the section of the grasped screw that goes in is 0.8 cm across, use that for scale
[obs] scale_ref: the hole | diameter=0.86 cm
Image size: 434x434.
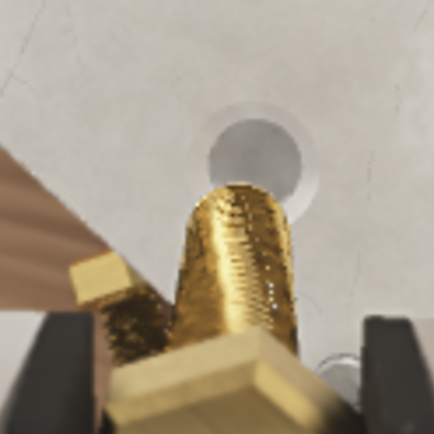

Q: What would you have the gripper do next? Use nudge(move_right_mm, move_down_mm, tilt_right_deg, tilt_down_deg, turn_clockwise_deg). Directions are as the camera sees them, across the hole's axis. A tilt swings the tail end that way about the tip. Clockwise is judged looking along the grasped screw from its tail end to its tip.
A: nudge(-0.9, -2.1, -5, -5, 0)

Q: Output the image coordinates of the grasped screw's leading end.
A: x=238, y=231

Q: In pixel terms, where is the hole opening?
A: x=253, y=168

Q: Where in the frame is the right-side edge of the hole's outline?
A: x=300, y=169

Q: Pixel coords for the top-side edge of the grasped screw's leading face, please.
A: x=238, y=182

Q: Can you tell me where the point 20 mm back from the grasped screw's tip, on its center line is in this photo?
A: x=234, y=309

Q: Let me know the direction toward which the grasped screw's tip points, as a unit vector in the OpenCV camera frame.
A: [0.01, -0.28, 0.96]

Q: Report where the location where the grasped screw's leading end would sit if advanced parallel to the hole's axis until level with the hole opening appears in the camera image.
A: x=262, y=191
